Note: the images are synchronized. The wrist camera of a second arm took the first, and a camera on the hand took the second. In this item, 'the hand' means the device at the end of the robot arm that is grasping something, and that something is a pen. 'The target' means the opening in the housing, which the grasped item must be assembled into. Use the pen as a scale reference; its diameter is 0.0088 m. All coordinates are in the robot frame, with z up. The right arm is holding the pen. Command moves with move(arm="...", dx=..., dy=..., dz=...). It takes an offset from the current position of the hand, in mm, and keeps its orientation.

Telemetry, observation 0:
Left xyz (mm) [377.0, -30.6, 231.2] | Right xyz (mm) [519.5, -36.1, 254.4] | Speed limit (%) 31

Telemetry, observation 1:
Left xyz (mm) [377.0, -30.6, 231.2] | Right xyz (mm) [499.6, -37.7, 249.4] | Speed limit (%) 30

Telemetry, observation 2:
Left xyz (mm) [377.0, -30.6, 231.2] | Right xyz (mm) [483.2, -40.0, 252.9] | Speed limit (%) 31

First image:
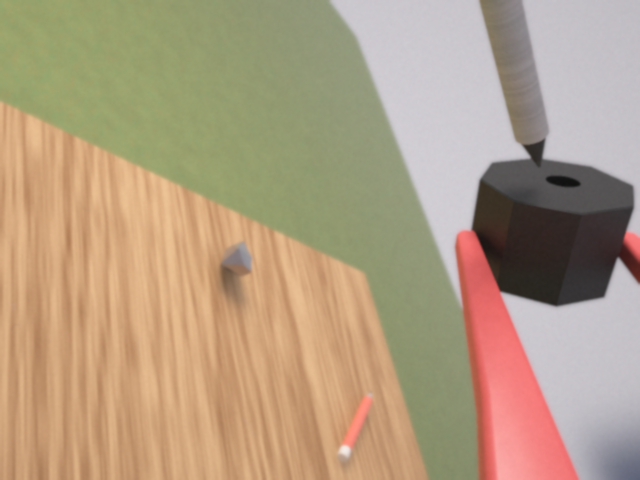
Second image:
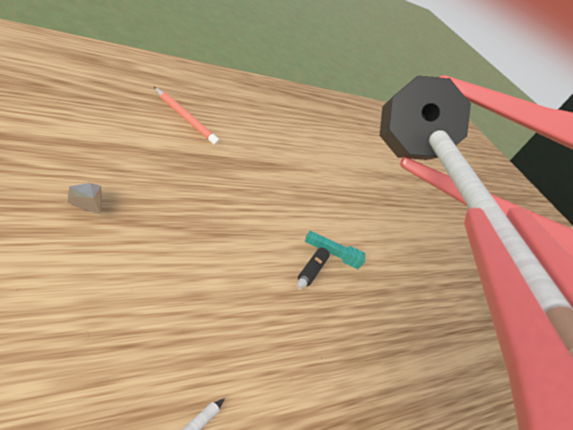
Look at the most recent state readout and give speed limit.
31%
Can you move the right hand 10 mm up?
move(arm="right", dx=0.0, dy=0.0, dz=10.0)
